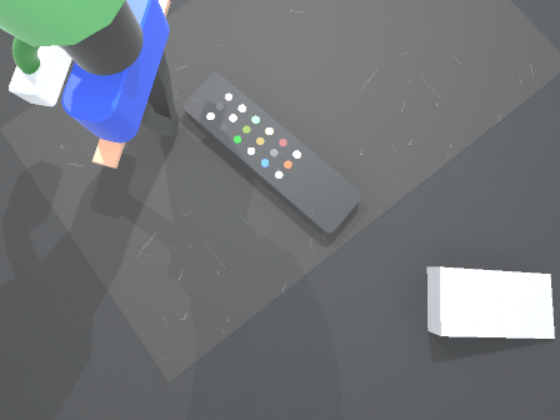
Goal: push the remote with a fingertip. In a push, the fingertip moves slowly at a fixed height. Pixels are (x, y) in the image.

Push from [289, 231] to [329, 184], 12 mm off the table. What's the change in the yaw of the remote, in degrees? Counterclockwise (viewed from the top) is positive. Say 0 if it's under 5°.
24
